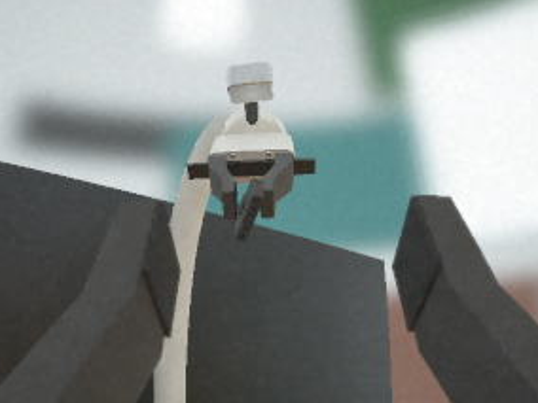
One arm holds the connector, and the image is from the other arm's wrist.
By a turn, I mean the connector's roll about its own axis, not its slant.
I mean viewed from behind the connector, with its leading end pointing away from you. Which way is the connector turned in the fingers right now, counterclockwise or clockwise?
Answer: counterclockwise
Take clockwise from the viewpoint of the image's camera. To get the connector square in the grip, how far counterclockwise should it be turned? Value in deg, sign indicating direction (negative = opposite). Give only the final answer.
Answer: 24
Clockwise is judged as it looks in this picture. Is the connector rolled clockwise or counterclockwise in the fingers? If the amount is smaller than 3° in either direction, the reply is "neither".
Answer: clockwise
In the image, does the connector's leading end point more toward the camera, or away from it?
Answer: toward
